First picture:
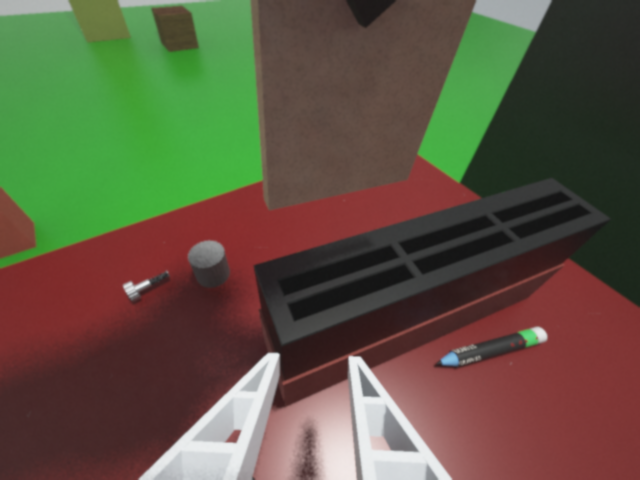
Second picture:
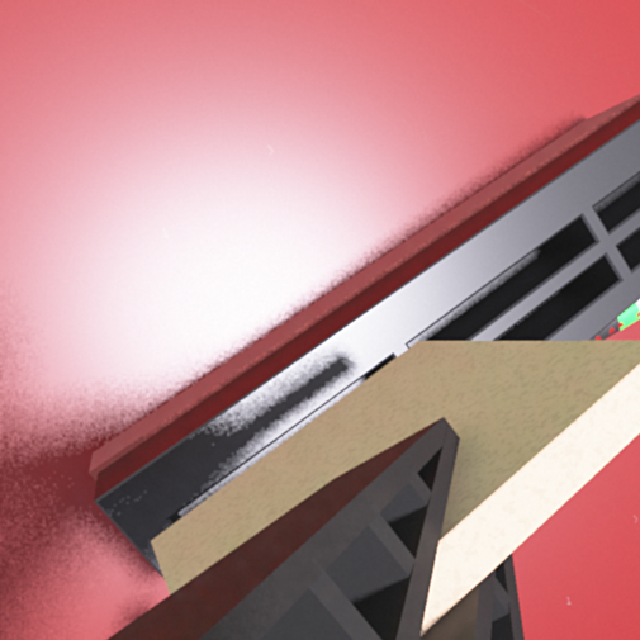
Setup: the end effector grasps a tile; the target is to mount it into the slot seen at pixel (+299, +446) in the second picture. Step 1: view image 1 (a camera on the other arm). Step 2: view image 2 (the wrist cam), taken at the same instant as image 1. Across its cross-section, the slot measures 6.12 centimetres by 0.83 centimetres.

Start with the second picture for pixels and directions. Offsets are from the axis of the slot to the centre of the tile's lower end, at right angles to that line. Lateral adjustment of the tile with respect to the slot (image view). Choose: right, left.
Right
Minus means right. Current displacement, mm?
7 mm
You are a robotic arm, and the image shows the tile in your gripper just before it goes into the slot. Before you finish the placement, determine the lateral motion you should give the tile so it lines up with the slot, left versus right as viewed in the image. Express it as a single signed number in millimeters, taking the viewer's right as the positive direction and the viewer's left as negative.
+7 mm
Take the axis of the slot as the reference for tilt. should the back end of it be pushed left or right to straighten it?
left
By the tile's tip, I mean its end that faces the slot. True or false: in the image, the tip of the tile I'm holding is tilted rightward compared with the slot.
False
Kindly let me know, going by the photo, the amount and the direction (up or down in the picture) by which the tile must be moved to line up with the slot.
Down, 5 mm
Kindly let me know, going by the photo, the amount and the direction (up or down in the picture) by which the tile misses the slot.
Up, 5 mm
